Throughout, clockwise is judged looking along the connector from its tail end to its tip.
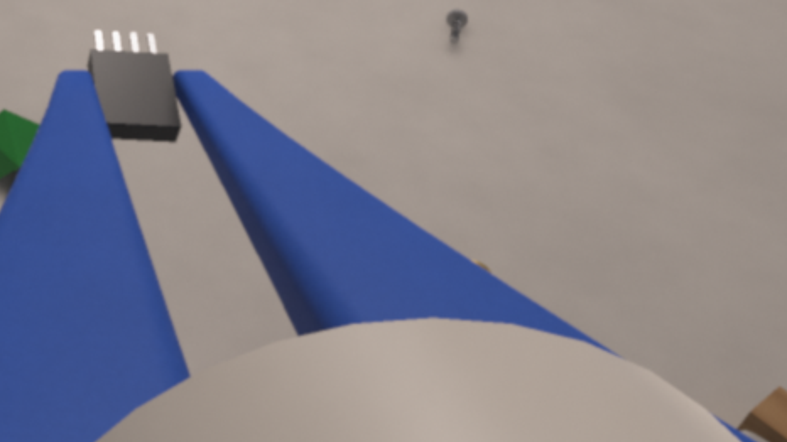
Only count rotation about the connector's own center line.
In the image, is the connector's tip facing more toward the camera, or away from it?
Away
